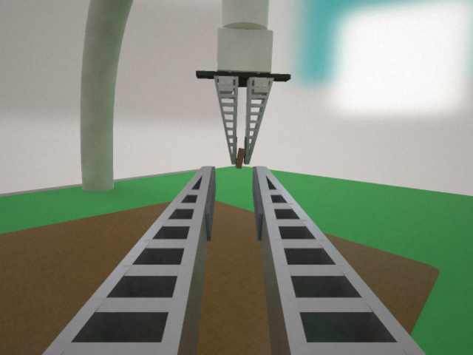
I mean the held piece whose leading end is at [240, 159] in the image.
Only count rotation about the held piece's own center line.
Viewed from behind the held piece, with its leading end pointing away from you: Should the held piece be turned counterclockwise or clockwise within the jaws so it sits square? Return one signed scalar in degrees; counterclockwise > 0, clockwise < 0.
-10
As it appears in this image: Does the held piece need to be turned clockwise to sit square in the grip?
no
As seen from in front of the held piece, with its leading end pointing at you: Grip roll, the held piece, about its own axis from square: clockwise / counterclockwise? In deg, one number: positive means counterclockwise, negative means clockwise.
-10
